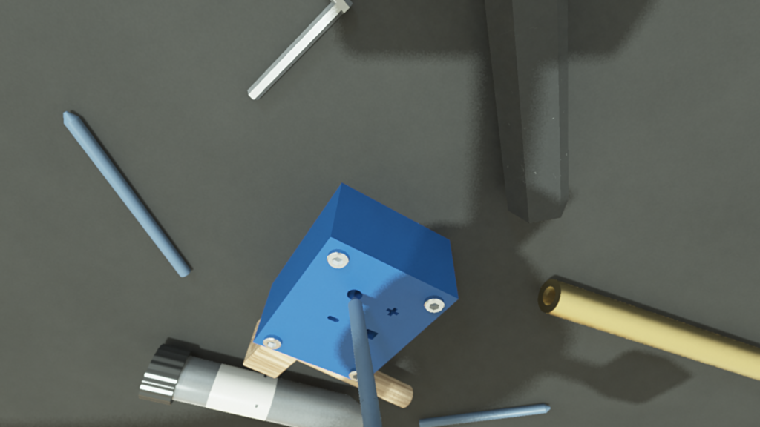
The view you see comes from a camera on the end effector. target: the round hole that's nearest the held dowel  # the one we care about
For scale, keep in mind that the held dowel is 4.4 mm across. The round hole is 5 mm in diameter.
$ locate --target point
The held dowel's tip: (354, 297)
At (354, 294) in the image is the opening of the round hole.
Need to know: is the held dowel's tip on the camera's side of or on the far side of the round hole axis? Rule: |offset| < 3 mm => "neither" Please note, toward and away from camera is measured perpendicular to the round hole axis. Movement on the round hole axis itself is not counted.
neither

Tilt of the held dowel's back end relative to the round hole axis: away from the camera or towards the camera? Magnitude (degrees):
towards, 3°

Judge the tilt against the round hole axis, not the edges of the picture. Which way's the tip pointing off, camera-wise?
Away from the camera.

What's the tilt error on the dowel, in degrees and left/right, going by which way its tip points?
11° left

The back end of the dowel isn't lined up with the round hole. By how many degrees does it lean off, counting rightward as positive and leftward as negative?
+11°
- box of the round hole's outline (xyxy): [346, 289, 362, 300]
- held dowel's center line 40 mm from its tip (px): (372, 422)
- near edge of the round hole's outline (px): (355, 289)
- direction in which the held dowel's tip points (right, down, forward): [-0.16, -0.57, 0.81]
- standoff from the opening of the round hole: 1.2 mm
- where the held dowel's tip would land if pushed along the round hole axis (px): (354, 295)
